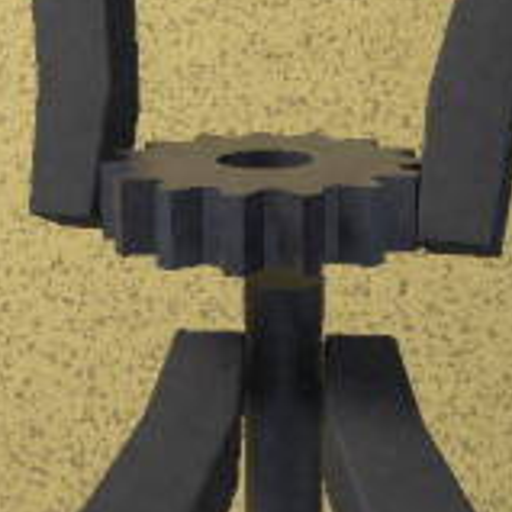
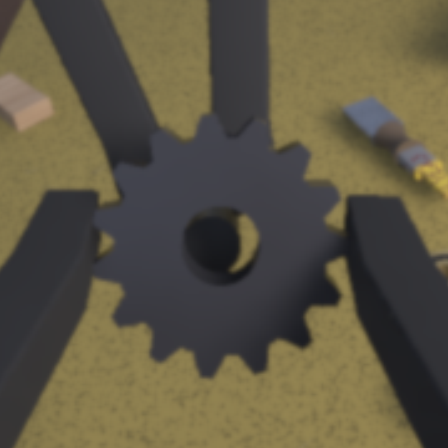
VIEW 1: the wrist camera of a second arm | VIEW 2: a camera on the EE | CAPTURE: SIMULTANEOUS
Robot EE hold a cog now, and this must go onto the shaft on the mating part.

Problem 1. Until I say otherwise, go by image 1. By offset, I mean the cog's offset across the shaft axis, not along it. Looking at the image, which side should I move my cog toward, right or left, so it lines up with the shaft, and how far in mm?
Right, 2 mm
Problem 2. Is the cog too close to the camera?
Yes.
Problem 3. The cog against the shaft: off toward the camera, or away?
toward the camera
